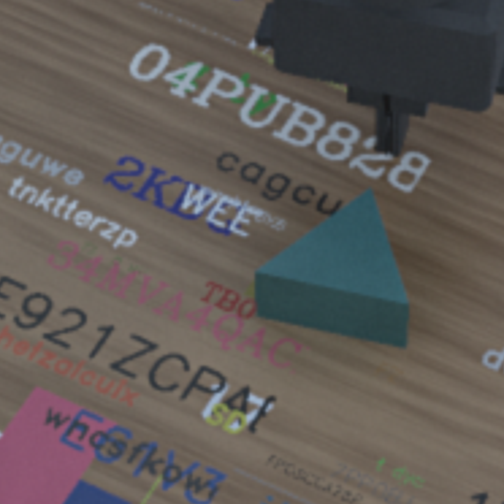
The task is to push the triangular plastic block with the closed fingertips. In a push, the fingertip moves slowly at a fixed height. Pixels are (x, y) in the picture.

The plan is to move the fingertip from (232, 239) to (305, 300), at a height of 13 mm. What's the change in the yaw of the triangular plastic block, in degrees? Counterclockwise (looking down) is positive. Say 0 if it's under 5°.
32
